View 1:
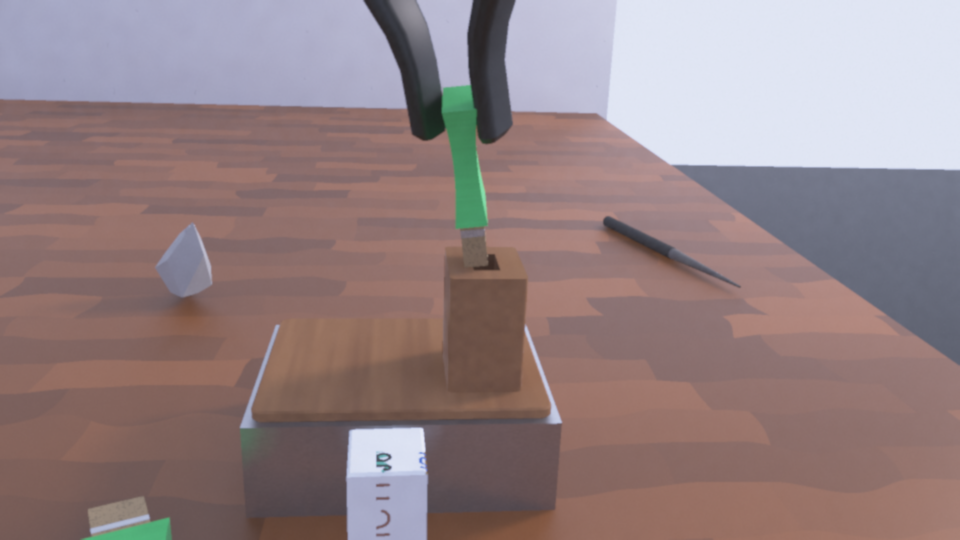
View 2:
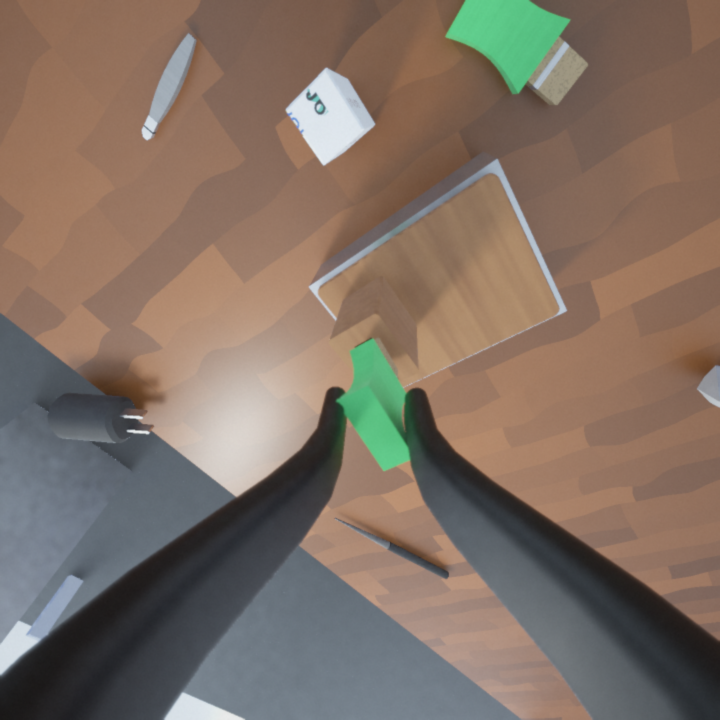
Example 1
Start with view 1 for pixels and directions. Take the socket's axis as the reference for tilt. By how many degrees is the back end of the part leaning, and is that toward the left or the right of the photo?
7.2°, toward the left.
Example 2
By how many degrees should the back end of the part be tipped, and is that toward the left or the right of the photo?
7.2°, toward the right.
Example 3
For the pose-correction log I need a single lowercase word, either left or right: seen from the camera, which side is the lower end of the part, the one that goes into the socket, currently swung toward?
right
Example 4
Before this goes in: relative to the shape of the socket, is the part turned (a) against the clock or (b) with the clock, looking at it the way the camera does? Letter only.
b
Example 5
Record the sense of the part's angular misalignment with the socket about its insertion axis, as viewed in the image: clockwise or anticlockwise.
clockwise
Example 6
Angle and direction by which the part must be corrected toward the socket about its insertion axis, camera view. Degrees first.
4.0° counterclockwise
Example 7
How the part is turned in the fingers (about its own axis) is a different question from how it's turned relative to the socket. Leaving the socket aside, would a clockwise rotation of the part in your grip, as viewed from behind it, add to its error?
No
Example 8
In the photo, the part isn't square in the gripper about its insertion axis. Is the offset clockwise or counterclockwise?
Counterclockwise
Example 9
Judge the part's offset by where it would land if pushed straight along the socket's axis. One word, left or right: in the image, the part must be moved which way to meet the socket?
right
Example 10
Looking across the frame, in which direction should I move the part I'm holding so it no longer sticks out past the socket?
To the right.
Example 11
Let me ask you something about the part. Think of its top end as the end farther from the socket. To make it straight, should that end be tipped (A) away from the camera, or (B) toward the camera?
A
